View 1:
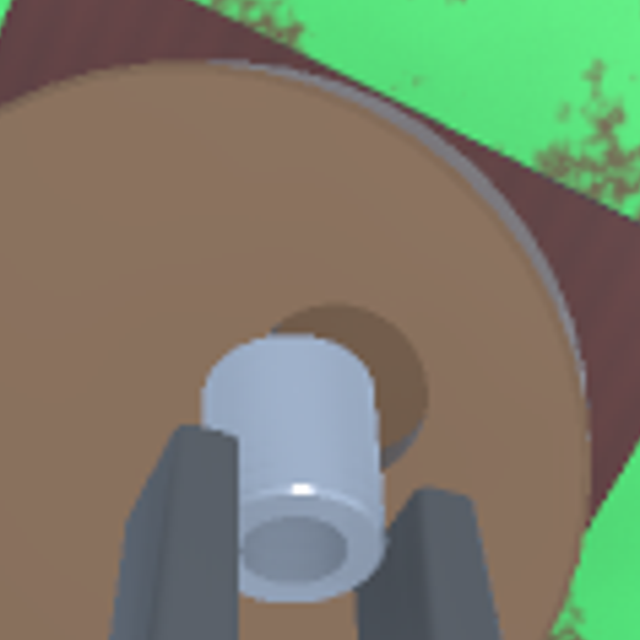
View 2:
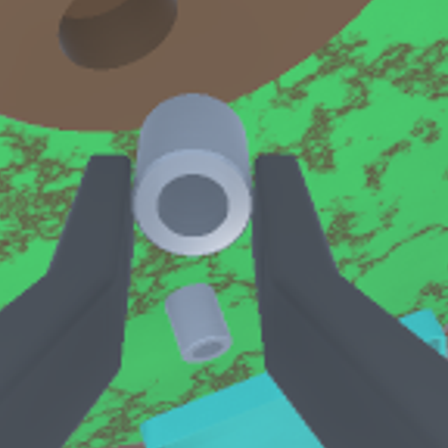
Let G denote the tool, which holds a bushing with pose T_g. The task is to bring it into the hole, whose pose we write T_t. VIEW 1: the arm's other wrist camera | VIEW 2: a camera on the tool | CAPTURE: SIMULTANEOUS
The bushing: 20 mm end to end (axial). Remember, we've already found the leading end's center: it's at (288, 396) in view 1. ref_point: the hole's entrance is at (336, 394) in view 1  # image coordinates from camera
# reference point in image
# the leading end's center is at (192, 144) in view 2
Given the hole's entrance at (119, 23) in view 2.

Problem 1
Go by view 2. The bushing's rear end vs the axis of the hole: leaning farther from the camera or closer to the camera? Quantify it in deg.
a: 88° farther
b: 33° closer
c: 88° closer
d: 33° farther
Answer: b
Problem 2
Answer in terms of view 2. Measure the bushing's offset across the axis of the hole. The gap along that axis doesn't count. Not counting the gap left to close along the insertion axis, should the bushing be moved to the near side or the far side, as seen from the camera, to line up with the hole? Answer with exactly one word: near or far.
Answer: near
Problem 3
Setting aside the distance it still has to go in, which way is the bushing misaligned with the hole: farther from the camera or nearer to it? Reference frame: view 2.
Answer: Farther
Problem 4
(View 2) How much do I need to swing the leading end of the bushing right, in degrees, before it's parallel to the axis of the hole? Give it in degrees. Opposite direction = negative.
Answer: -12
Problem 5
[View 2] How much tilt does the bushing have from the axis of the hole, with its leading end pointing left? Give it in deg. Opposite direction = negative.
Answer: -12
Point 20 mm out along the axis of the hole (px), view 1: (309, 433)
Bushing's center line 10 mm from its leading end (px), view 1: (291, 470)
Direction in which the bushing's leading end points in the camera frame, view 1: [-0.01, -0.74, 0.67]
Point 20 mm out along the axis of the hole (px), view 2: (163, 109)
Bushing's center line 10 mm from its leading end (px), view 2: (192, 173)
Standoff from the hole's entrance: 25.1 mm
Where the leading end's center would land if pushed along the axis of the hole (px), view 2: (137, 36)
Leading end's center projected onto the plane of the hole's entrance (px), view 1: (325, 351)
